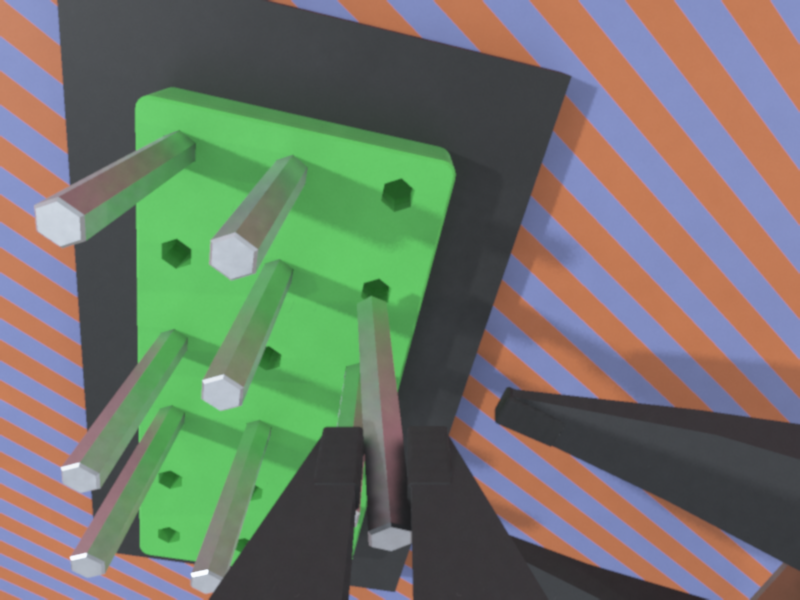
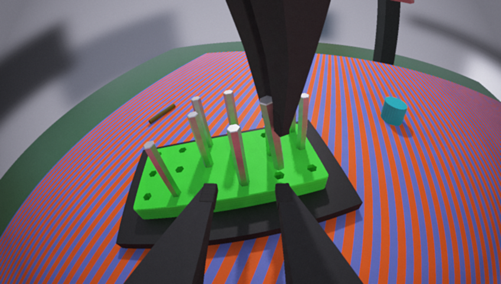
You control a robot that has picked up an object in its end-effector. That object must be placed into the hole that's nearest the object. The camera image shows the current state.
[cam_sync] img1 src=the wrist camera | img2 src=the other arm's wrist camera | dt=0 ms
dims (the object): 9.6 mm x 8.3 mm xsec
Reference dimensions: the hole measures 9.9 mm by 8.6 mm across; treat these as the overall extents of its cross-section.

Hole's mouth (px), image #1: (376, 292)
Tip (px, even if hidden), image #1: (371, 308)
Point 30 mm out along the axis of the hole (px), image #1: (371, 347)
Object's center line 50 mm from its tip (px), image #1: (384, 453)
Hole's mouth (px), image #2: (279, 175)
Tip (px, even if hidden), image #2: (279, 166)
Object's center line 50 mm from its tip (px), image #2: (271, 123)
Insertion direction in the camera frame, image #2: [0.10, 0.77, 0.63]
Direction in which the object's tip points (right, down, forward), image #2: [0.21, 0.66, 0.72]
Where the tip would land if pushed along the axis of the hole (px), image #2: (279, 174)
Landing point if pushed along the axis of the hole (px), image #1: (373, 291)
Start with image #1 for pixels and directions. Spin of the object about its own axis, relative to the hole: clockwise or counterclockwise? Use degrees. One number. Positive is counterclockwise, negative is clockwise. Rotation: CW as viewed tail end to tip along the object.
13
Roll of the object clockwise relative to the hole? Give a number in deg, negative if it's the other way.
-13
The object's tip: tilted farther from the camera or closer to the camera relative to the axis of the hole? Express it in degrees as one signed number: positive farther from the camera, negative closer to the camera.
-9
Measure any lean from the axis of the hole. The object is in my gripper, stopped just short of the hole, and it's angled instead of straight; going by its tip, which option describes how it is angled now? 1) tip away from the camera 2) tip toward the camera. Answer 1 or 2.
2
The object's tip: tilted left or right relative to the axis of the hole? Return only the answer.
Left
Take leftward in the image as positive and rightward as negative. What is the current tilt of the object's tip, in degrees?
6°
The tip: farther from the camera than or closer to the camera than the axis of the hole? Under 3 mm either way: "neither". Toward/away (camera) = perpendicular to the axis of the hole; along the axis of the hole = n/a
neither
